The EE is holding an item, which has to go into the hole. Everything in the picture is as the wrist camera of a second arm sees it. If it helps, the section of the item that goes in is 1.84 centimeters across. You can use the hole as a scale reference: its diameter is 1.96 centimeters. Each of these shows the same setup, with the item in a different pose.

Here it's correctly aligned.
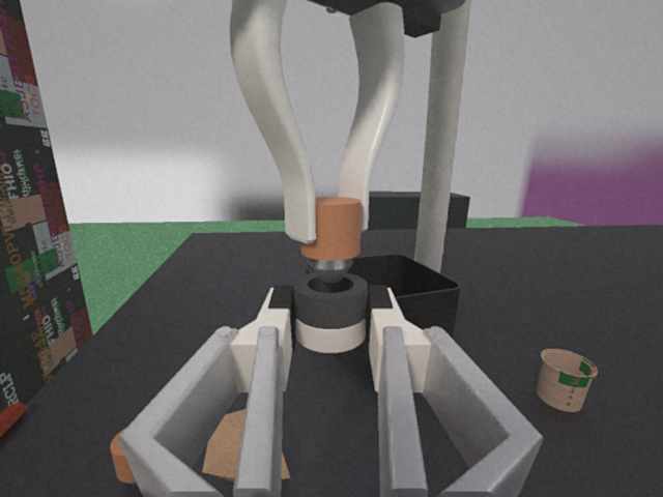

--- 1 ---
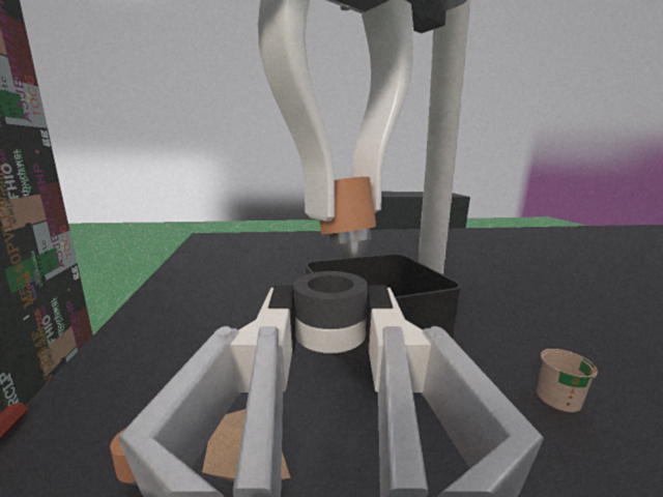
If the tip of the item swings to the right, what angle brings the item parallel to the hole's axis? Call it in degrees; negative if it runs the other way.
-8
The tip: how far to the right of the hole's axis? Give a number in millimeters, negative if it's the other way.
9
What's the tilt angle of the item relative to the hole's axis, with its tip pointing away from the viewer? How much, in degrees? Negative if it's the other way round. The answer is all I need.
-10
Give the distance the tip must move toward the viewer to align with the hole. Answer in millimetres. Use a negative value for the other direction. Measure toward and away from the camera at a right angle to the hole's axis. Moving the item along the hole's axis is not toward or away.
9
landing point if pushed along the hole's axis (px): (351, 276)

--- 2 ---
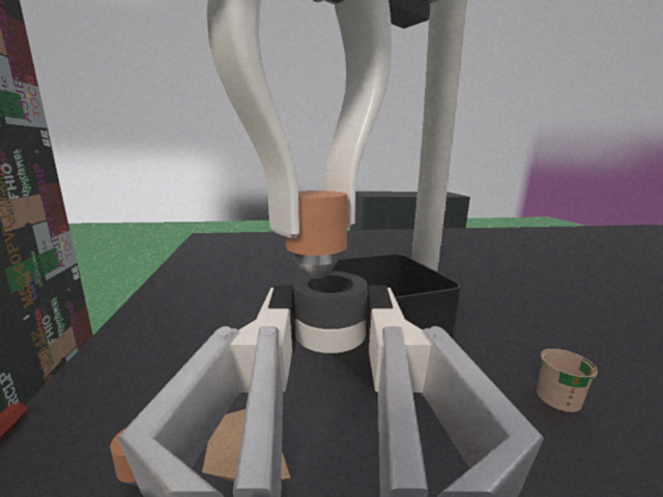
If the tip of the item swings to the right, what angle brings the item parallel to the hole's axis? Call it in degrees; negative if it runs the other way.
0
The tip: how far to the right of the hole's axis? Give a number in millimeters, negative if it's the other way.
-6
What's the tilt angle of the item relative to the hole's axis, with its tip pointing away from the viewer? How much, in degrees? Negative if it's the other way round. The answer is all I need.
0
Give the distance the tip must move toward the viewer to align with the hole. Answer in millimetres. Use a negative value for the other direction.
-2
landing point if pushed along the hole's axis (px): (317, 286)

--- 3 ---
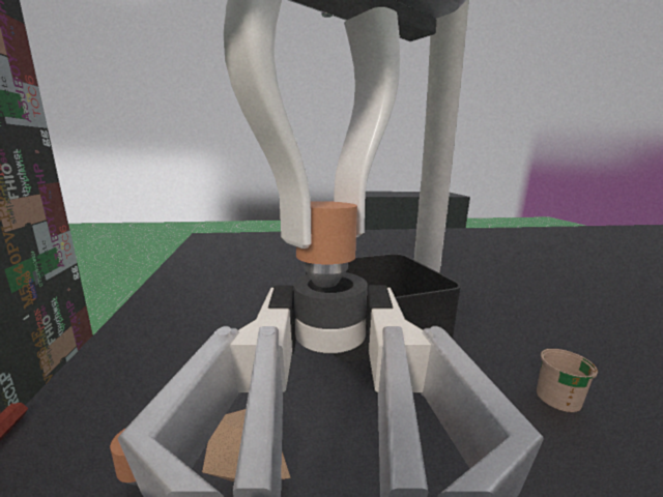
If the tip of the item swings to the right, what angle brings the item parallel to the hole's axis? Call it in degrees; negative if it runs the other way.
1
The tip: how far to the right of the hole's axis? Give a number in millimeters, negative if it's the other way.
-2
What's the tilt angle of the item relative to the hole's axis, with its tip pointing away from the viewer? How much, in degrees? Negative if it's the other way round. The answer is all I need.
-2
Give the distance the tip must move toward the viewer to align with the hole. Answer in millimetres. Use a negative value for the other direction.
-1
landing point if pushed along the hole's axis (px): (325, 285)

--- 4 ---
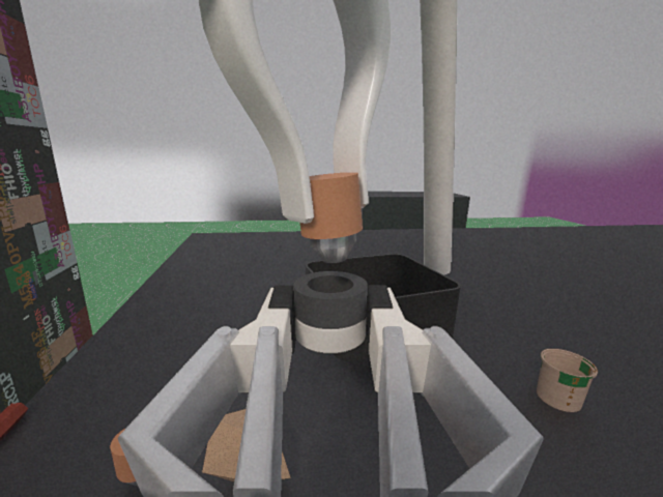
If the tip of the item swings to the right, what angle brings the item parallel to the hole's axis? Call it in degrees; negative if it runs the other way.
-6
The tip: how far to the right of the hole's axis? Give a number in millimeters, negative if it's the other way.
2
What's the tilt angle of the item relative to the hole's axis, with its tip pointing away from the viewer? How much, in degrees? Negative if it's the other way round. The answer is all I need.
1
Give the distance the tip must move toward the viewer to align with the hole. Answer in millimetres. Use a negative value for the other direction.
-3
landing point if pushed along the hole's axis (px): (334, 286)

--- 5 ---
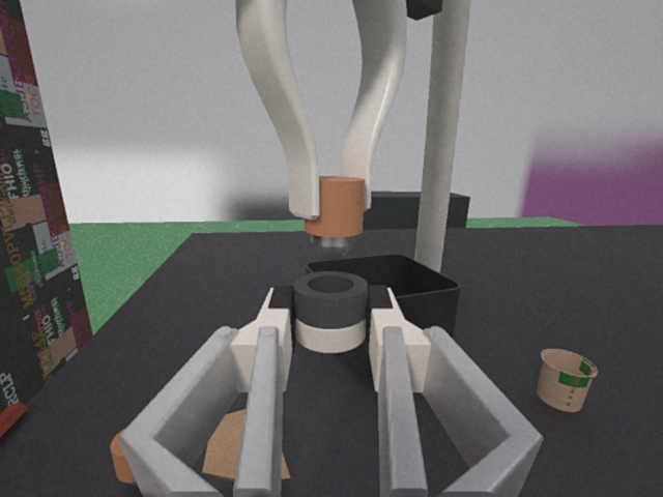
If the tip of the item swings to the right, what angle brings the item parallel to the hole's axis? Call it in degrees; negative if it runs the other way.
1
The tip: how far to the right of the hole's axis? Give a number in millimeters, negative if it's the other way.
1
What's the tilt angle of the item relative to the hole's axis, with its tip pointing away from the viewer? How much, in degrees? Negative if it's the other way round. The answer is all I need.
1
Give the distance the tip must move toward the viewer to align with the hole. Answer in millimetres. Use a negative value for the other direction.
4
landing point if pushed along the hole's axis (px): (332, 280)
